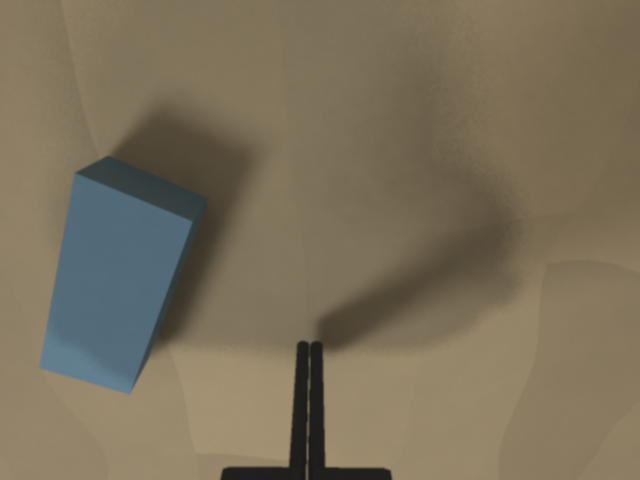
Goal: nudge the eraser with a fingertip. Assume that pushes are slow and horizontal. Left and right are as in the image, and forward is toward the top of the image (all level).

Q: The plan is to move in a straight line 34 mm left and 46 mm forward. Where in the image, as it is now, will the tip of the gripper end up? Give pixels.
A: (151, 208)

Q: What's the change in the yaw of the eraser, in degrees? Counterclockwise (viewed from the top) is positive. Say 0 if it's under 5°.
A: 23

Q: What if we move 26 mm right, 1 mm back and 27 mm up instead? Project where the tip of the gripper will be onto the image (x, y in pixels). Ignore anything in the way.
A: (426, 452)
